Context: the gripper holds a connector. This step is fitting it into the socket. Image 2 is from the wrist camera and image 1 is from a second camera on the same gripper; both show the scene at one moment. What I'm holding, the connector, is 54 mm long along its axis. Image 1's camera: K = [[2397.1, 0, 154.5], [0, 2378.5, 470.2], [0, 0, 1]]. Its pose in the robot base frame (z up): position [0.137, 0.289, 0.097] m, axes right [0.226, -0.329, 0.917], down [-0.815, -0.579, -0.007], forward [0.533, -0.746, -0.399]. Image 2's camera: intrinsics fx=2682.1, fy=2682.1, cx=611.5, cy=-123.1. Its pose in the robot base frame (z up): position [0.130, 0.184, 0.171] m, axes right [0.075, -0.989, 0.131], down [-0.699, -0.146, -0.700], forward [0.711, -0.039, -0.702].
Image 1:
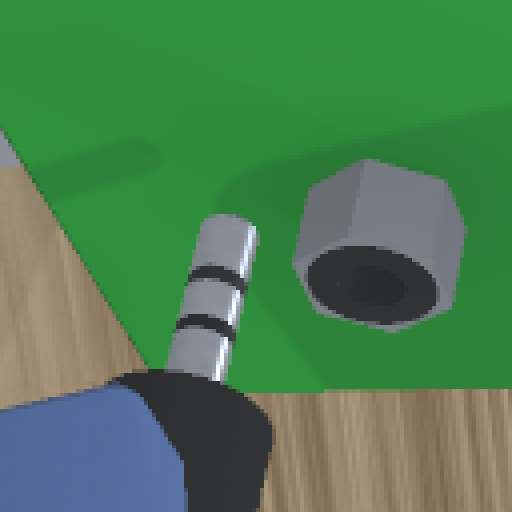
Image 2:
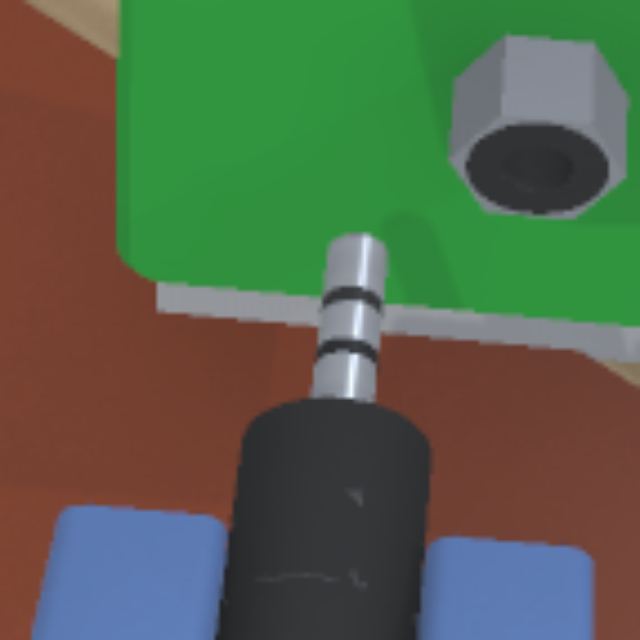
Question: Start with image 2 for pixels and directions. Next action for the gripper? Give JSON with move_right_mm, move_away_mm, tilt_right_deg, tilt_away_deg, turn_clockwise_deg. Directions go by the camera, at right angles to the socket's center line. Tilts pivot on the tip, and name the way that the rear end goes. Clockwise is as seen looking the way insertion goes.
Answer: {"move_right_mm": 10.0, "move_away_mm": -5.2, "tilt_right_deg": 0, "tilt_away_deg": 0, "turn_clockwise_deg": 0}
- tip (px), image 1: (231, 226)
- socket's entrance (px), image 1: (372, 285)
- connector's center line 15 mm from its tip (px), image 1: (180, 435)
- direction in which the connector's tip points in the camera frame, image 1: [0.21, -0.85, 0.49]
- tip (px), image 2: (358, 245)
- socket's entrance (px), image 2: (537, 168)
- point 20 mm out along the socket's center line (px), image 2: (522, 466)
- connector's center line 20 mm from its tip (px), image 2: (326, 548)
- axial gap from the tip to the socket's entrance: 2.5 mm
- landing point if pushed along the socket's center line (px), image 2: (362, 211)
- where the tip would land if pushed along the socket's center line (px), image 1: (239, 193)
